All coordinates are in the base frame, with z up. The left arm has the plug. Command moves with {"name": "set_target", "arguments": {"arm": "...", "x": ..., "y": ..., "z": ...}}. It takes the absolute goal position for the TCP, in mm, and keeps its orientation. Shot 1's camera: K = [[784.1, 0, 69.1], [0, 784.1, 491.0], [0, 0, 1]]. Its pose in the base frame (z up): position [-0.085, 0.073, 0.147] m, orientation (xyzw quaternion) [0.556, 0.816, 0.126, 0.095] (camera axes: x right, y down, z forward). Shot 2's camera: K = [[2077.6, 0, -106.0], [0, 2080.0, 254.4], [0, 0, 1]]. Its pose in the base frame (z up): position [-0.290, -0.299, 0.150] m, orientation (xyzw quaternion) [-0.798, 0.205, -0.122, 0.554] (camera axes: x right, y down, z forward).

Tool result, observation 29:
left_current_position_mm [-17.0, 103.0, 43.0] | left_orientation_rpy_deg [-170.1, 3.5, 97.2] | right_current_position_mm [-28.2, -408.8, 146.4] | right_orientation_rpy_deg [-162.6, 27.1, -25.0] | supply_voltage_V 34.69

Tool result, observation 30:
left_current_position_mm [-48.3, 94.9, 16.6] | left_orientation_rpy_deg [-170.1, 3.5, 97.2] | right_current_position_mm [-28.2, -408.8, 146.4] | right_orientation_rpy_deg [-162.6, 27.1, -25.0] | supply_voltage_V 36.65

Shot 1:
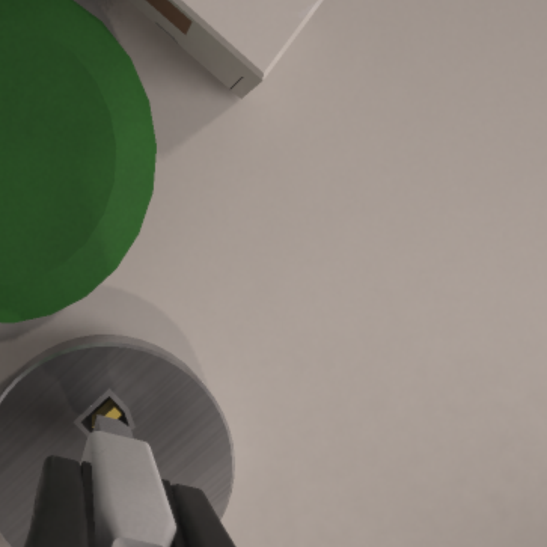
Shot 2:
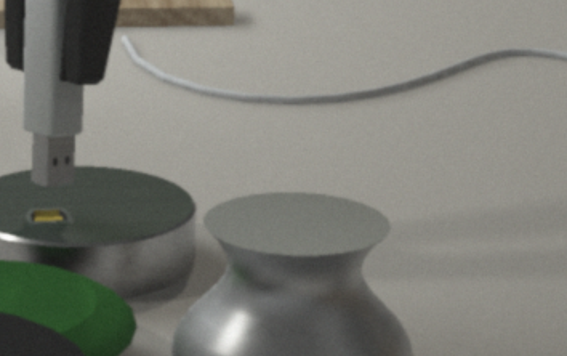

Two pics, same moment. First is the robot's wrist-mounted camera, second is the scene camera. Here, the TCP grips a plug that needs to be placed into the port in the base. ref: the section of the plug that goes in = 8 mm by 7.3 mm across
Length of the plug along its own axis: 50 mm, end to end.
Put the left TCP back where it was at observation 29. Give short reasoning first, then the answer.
Now at [-48.3, 94.9, 16.6]
Move by [31.3, 8.1, 26.4]
x: -48.3 + 31.3 = -17.0
y: 94.9 + 8.1 = 103.0
z: 16.6 + 26.4 = 43.0
Answer: {"name": "set_target", "arguments": {"arm": "left", "x": -17.0, "y": 103.0, "z": 43.0}}
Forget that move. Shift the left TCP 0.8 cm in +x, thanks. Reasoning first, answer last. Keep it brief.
Now at [-48.3, 94.9, 16.6]
Move by [8.0, 0.0, 0.0]
x: -48.3 + 8.0 = -40.3
y: 94.9 + 0.0 = 94.9
z: 16.6 + 0.0 = 16.6
Answer: {"name": "set_target", "arguments": {"arm": "left", "x": -40.3, "y": 94.9, "z": 16.6}}
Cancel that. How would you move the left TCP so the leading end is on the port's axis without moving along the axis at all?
{"name": "set_target", "arguments": {"arm": "left", "x": -49.3, "y": 94.2, "z": 16.6}}
